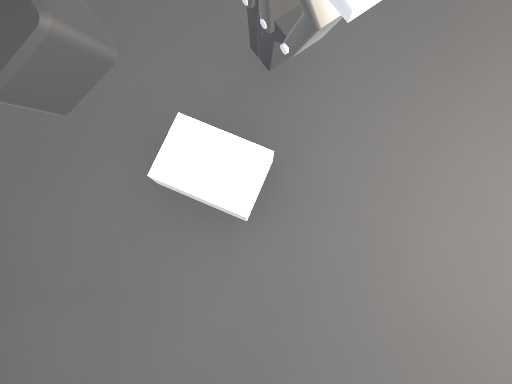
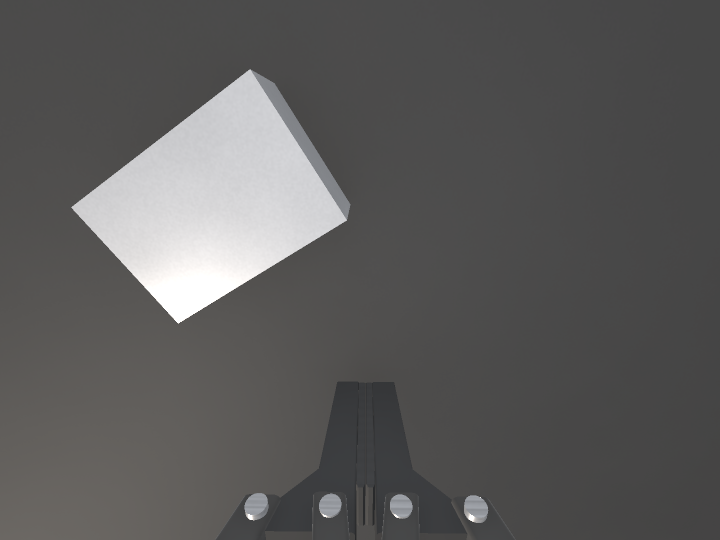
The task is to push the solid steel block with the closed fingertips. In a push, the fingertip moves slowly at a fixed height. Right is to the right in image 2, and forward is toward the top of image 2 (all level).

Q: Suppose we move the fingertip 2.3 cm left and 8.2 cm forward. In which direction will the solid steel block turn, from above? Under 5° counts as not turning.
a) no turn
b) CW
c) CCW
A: c

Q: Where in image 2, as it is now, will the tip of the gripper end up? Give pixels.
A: (272, 124)
